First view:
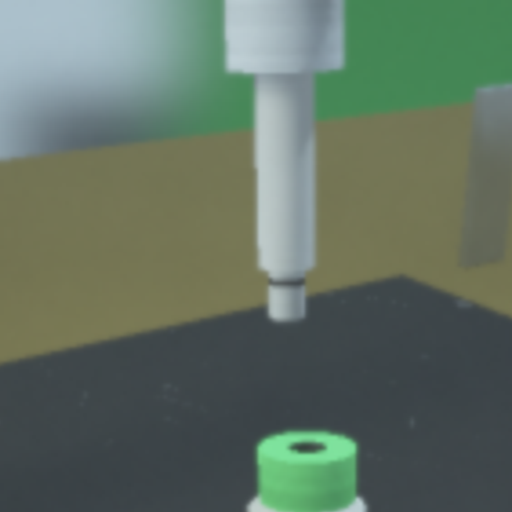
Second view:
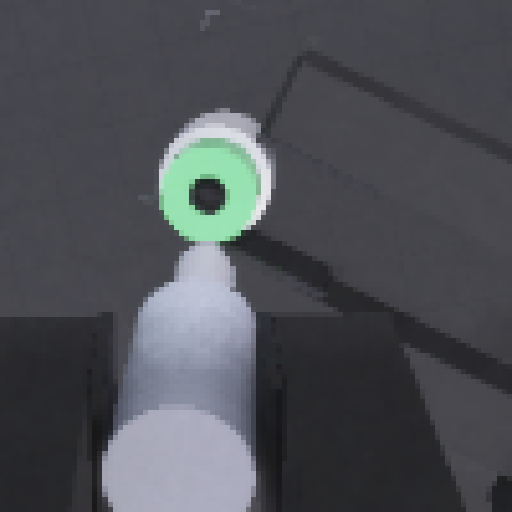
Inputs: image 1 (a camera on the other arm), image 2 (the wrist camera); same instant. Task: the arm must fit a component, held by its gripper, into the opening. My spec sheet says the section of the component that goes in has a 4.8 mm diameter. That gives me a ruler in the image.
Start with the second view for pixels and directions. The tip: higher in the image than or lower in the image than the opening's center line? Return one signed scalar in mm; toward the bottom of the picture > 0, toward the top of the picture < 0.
+3.9

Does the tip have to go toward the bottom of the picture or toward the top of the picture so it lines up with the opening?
up

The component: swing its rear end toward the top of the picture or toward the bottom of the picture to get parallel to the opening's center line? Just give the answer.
up

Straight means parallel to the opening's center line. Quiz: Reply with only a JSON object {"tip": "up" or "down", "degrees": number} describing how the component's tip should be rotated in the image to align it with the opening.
{"tip": "down", "degrees": 2}

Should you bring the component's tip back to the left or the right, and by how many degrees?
The right, 4°

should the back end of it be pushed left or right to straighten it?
left

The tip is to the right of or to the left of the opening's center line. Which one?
right

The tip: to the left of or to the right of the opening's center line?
right

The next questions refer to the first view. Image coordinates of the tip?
(287, 315)

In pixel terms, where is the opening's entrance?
(307, 447)

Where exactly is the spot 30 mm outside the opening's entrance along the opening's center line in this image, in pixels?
(308, 230)

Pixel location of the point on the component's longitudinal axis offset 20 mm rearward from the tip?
(285, 158)

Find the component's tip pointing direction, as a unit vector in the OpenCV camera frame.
[0.02, 0.90, 0.44]

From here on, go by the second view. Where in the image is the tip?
(206, 256)

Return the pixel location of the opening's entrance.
(208, 195)

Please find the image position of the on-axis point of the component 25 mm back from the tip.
(198, 320)

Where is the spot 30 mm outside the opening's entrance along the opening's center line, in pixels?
(182, 247)

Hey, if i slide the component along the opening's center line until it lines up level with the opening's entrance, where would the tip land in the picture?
(221, 222)

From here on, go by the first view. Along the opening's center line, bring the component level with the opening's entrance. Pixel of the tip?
(287, 454)

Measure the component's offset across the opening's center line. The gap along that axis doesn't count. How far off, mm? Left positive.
2.8 mm

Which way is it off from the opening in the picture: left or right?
Left
